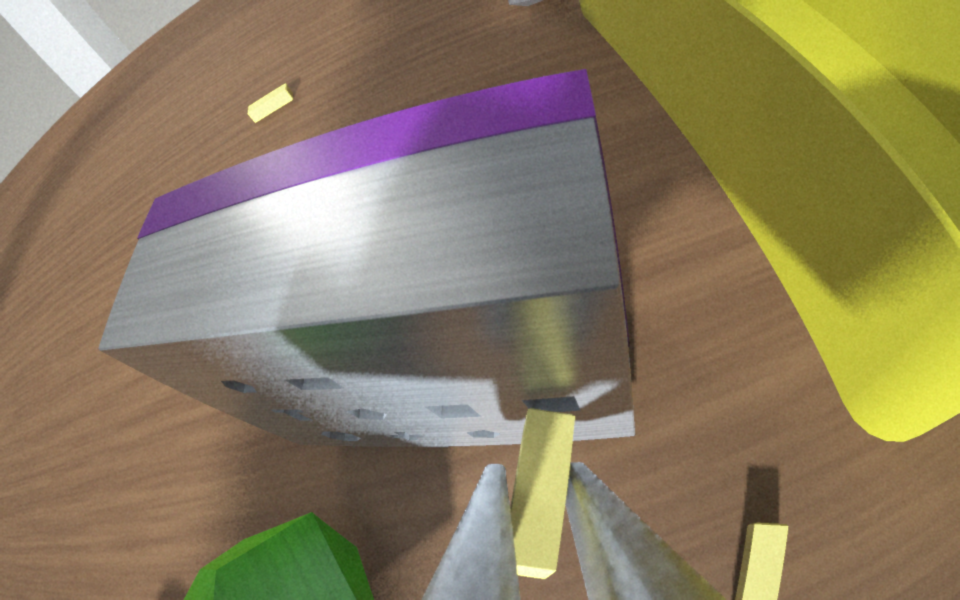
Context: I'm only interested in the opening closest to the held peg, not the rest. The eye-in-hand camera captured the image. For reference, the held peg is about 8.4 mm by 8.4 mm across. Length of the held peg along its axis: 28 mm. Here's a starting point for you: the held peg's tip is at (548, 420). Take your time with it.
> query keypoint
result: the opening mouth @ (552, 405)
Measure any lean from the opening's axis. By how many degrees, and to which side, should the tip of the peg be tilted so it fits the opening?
7° to the left
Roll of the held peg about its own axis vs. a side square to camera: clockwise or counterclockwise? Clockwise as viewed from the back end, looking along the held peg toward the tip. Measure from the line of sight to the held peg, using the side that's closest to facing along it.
Clockwise
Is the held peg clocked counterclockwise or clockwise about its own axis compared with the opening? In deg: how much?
Clockwise, 18 deg
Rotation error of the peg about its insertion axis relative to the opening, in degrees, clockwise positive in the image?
+18
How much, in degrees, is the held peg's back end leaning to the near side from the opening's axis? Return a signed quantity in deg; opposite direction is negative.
11
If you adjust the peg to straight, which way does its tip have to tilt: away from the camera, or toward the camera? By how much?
Toward the camera, 11 degrees
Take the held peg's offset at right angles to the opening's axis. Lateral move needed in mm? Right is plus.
1 mm
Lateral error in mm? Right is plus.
-1 mm
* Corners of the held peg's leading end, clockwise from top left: (531, 408), (572, 414), (564, 431), (526, 425)
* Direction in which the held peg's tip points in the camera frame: [0.19, -0.77, 0.61]
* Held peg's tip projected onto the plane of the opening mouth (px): (548, 405)
